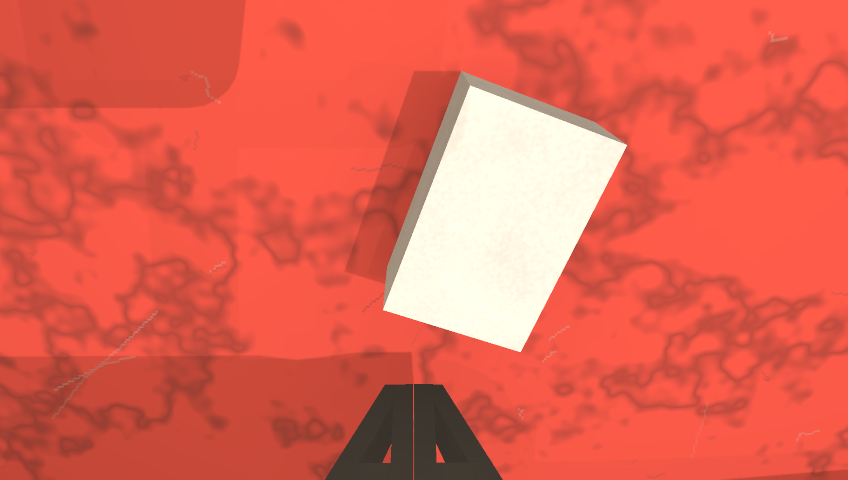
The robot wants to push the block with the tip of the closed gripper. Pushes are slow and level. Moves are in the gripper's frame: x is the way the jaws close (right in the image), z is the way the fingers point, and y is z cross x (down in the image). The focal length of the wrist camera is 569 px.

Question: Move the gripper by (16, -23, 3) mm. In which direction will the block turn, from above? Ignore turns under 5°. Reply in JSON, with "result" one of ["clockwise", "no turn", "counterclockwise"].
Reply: {"result": "counterclockwise"}

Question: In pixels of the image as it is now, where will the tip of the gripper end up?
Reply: (510, 290)

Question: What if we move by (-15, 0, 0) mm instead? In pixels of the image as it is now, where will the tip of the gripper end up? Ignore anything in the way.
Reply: (330, 401)

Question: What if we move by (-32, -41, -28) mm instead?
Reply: (112, 318)

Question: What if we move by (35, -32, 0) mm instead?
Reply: (639, 250)

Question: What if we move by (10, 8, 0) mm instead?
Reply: (467, 429)
